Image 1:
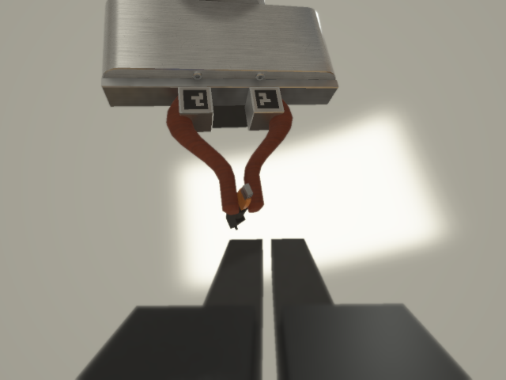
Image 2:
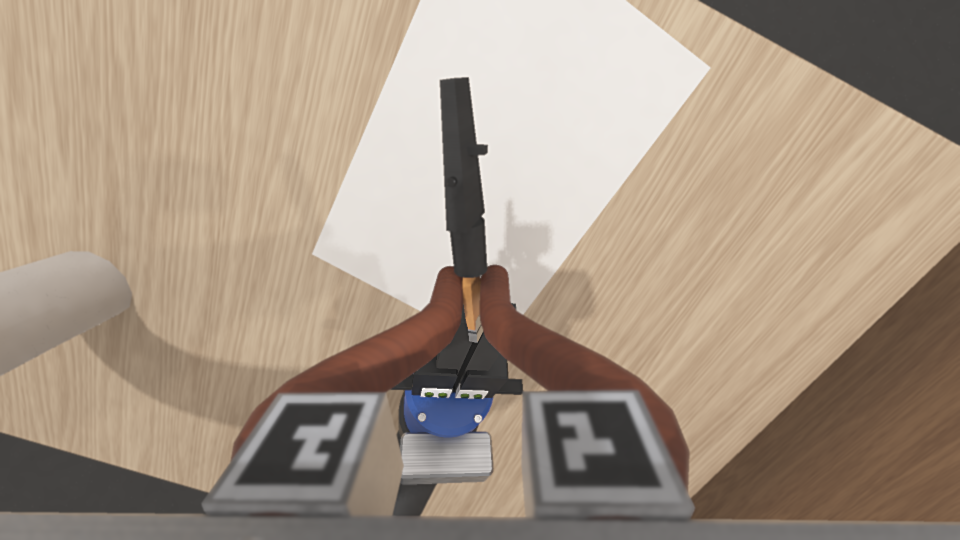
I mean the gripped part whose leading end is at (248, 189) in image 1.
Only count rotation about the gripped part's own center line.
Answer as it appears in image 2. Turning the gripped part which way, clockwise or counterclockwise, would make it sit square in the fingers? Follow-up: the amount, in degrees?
Counterclockwise, 18°
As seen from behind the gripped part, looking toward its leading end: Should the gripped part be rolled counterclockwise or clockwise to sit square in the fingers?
Counterclockwise
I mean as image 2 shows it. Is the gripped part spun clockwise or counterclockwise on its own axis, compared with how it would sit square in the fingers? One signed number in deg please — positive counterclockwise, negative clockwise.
-18
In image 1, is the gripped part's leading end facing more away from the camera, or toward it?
Toward
